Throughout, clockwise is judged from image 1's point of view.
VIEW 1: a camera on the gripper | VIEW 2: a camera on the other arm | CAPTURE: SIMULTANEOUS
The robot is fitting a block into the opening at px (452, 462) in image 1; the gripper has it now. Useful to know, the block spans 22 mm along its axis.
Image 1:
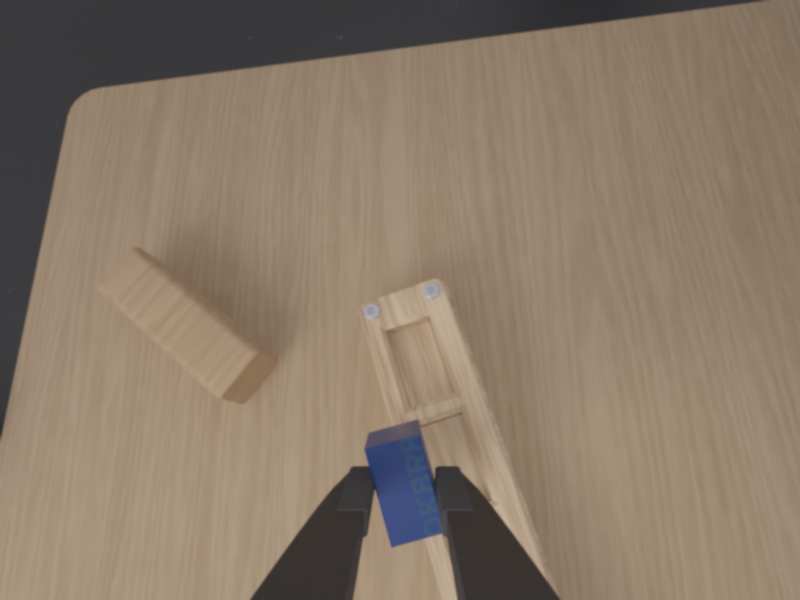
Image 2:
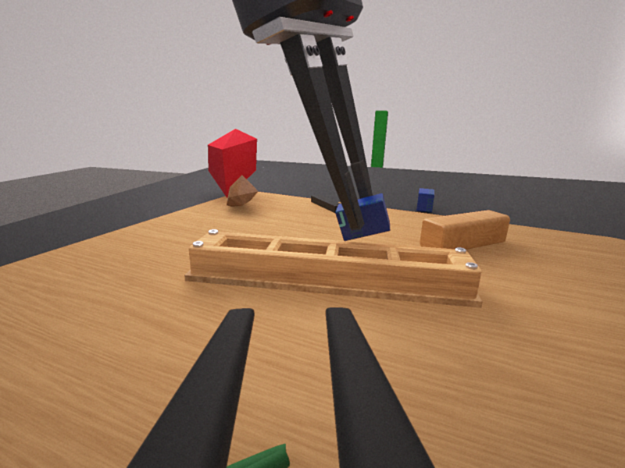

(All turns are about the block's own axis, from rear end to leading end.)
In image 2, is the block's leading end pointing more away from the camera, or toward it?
Away
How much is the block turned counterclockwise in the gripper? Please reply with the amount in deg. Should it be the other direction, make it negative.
15
